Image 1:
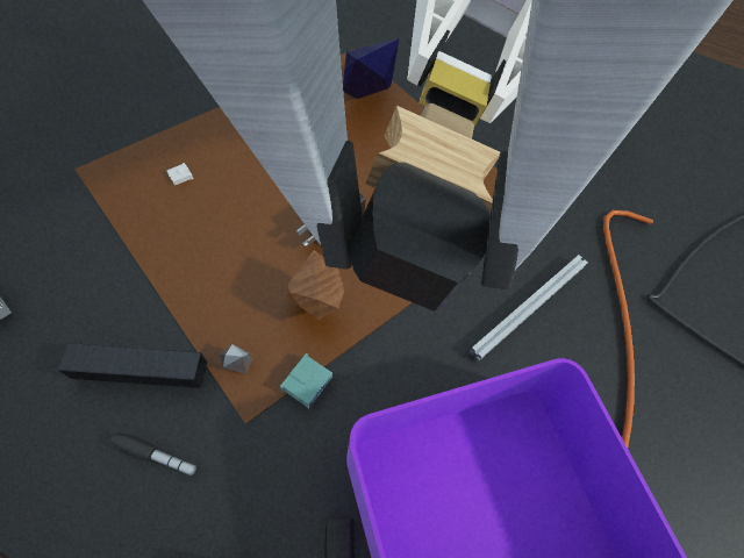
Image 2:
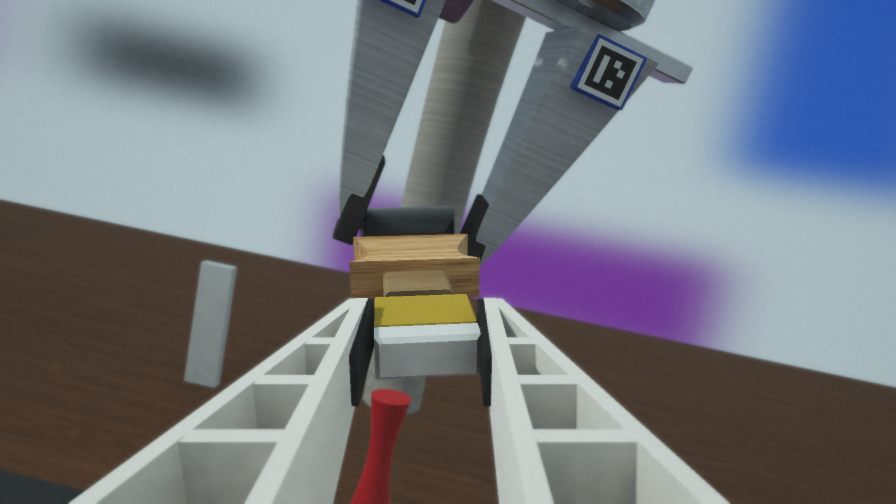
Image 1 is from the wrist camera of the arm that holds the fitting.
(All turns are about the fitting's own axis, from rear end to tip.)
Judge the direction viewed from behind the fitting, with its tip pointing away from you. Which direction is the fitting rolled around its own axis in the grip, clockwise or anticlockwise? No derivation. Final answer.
clockwise
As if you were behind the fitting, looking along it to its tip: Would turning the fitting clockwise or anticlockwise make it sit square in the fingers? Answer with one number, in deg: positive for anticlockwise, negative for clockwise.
+23.2
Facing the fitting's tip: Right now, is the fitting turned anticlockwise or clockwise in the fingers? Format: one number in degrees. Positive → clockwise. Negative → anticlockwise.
-23.2
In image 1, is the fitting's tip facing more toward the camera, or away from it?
away
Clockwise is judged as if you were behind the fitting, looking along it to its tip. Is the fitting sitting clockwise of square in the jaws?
yes
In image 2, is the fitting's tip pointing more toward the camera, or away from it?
toward
